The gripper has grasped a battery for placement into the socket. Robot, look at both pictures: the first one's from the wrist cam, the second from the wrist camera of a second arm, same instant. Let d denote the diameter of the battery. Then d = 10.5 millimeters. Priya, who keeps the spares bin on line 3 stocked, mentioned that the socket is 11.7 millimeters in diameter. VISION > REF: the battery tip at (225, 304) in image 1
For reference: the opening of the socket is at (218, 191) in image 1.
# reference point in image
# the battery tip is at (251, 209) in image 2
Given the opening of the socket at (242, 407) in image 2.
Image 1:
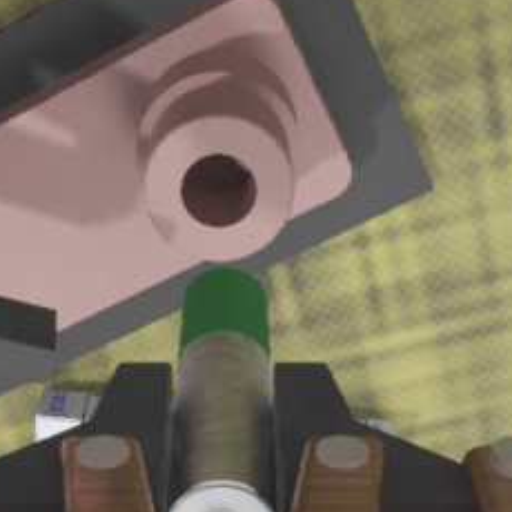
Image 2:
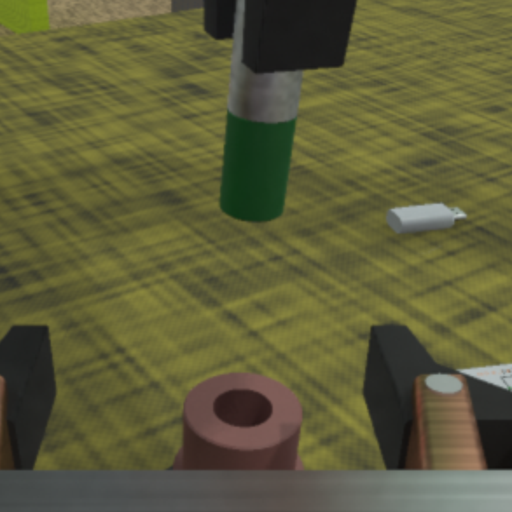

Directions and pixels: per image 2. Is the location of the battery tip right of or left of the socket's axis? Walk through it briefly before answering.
Tip at (251, 209), socket at (242, 407)
Gap along the axis ≈ 41.5 mm
Pushed straight in, it lands at (238, 405)
Its miss has a component of 4.6 px left
Scale that way ≈ 5.14 px/mm
Offset = 4.6 / 5.14 = 0.9 mm
Answer: Left

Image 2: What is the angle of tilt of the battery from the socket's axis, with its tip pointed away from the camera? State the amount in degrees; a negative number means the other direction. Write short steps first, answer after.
If it were straight, the battery would be seen about 64° from end-on
It's seen about 65° from end-on
Its back end leans 65 - 64 = 1° away from the camera, so its tip points towards the camera
Answer: -1

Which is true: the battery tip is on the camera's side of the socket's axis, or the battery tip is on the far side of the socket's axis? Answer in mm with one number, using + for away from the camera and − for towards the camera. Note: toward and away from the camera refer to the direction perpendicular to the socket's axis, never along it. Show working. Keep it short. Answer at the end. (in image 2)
Image 2: tip at (251, 209), socket at (242, 407)
Image 1: tip at (225, 304), socket at (218, 191)
Let g be the gap along the axis, d the offset away from image 2's camera, and s the offset to the right in image 2
s ≈ -0.9 mm
In image 2 it looks 32.2 mm out along the axis: 0.77 g + 0.64 d = 32.2
In image 1 it looks 0.9 mm across the axis (right is positive): 0.92 d - 0.38 s = 0.9
Solving: g = 41.3 mm, d = 0.6 mm
Answer: 0.6
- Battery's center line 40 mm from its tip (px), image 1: (222, 502)
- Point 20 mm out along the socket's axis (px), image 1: (218, 241)
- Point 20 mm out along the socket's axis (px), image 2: (248, 322)
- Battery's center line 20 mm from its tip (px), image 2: (265, 82)
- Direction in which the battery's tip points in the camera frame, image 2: [-0.07, 0.78, 0.63]
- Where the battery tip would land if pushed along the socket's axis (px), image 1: (224, 187)

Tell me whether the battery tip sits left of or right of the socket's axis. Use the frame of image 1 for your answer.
Right

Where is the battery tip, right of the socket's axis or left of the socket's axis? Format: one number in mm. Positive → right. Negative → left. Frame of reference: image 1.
0.9

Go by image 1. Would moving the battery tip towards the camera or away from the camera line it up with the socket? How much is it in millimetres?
Away, 0.6 mm

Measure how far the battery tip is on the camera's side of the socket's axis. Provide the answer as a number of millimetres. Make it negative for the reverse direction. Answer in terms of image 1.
0.6
